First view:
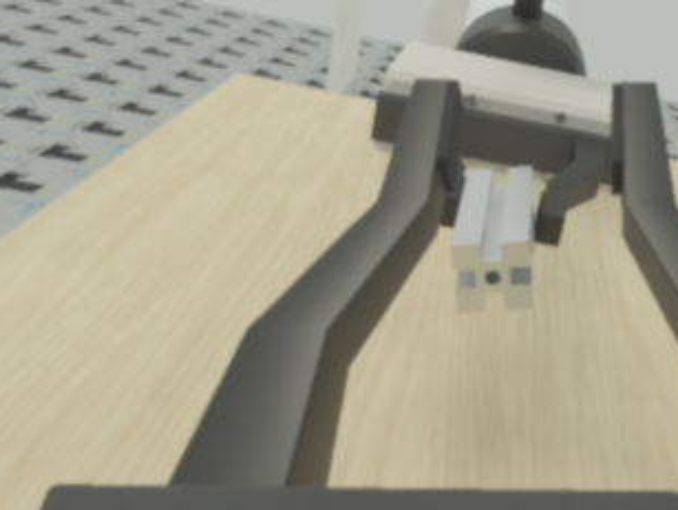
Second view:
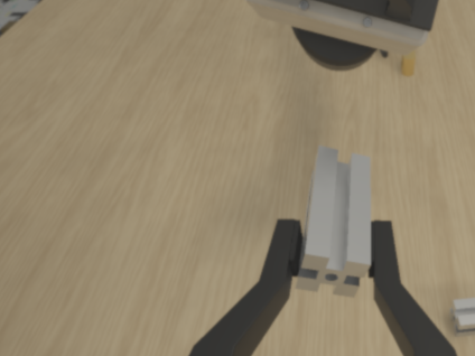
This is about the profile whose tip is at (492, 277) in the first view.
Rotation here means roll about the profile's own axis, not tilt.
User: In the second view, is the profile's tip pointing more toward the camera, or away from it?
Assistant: away

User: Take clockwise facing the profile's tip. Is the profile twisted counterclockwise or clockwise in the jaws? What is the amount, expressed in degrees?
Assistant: counterclockwise, 15°

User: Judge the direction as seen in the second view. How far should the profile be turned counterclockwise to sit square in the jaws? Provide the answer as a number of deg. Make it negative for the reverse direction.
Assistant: +15

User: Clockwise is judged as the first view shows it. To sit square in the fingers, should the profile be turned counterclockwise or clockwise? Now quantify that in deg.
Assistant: clockwise, 15°

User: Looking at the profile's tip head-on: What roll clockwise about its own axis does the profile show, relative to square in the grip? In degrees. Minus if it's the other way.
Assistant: -15
